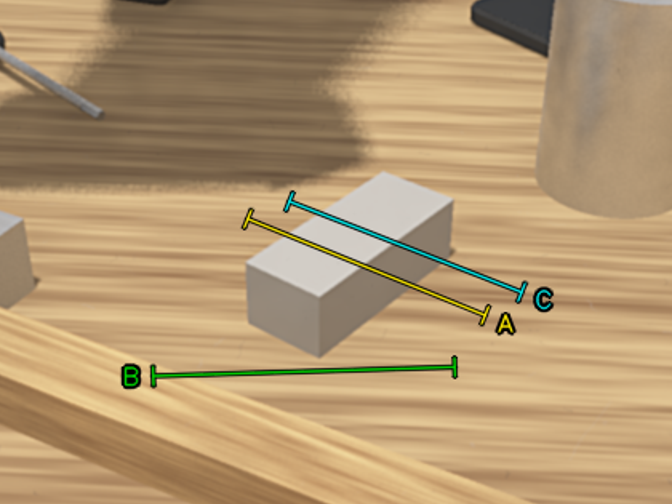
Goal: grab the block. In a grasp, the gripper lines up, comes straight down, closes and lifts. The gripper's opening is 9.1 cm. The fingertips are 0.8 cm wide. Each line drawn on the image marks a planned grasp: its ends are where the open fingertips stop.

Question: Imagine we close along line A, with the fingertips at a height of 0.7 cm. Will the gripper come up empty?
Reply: No
